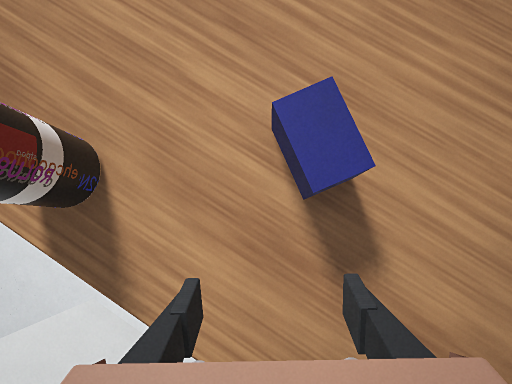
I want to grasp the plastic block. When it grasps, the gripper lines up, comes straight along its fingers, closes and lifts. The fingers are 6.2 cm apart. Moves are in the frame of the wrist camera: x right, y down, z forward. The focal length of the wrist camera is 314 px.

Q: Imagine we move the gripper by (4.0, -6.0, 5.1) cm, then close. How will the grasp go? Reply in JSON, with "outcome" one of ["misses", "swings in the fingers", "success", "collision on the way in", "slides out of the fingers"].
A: {"outcome": "success"}

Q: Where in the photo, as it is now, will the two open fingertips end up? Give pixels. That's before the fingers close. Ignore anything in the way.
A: (282, 170) and (386, 166)

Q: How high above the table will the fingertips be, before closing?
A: 3.6 cm

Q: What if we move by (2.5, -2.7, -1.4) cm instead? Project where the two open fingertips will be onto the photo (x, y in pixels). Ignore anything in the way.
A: (259, 241) and (417, 236)

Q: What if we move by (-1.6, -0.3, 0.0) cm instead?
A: (164, 292) and (305, 288)

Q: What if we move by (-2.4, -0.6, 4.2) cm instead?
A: (172, 262) and (280, 259)

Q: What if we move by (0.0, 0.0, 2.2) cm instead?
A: (209, 283) and (330, 280)
